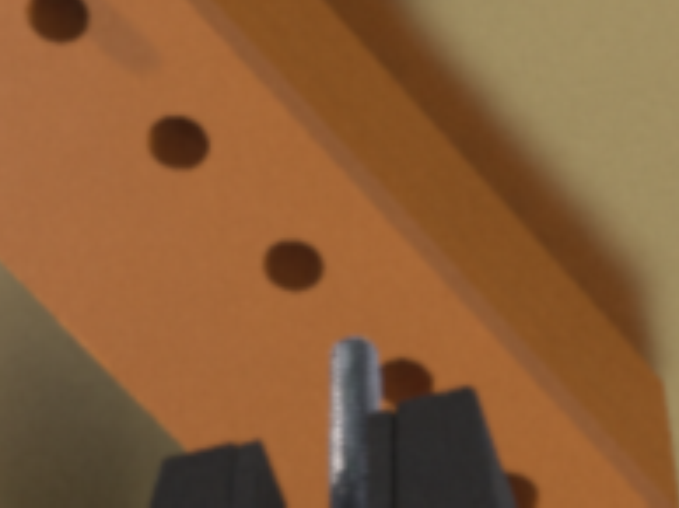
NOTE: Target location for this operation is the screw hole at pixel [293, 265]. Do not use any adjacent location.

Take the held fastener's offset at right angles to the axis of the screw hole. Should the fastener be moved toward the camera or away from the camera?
away from the camera
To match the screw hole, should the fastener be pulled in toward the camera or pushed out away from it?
Pushed out
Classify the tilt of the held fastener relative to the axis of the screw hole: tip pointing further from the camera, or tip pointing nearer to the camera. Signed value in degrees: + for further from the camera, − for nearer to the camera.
3
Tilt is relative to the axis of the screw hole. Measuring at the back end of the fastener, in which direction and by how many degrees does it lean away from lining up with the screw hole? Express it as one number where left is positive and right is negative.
-6°
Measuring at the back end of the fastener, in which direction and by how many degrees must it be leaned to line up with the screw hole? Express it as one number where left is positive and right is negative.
+6°
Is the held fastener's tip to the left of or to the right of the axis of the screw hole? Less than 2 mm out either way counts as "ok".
right
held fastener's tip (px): [354, 354]
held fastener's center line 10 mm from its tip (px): [355, 487]
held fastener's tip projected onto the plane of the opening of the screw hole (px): [367, 253]
